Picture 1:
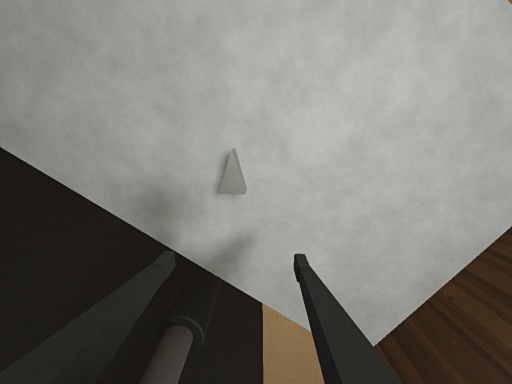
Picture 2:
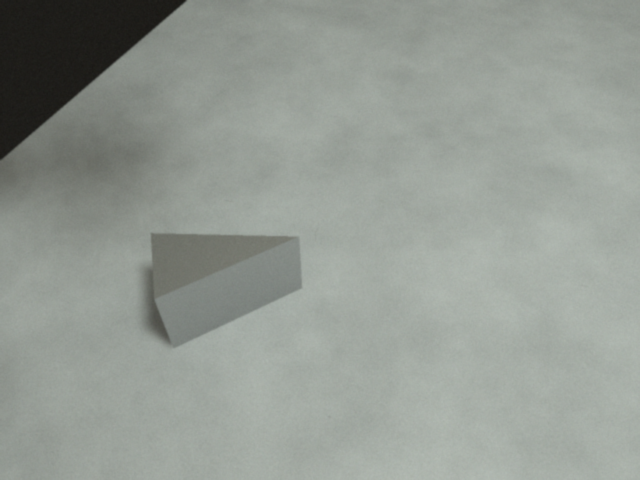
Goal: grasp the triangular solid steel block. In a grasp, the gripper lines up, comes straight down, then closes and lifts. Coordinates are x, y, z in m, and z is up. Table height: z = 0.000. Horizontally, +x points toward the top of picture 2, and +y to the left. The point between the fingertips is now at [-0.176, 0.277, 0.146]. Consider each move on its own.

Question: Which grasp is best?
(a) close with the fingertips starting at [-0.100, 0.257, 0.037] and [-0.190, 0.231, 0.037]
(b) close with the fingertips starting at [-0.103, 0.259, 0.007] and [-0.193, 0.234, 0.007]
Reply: (b)

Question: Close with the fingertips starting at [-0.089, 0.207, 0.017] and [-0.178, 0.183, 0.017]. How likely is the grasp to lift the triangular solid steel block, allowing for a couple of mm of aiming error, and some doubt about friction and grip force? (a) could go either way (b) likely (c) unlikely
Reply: a

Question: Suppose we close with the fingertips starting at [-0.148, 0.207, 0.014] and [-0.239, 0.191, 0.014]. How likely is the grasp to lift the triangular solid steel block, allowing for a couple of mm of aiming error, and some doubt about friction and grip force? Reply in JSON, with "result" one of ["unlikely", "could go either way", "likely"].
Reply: {"result": "unlikely"}

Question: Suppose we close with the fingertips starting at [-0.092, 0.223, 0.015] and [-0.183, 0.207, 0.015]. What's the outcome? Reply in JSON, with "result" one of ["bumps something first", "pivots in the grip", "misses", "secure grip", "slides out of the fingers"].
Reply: {"result": "secure grip"}

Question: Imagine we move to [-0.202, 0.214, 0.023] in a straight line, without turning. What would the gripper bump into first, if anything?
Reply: The triangular solid steel block

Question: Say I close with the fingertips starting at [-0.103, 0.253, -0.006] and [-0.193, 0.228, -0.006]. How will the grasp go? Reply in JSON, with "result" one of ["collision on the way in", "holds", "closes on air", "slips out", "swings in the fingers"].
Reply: {"result": "collision on the way in"}

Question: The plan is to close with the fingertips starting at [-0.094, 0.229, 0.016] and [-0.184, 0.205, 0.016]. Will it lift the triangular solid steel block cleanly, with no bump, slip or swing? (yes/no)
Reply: yes

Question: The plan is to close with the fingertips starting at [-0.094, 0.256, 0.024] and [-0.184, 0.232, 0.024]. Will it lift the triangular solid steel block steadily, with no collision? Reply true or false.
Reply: true

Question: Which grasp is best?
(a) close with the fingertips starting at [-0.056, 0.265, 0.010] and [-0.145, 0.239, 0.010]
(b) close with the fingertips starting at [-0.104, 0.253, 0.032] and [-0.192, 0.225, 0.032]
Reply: (b)
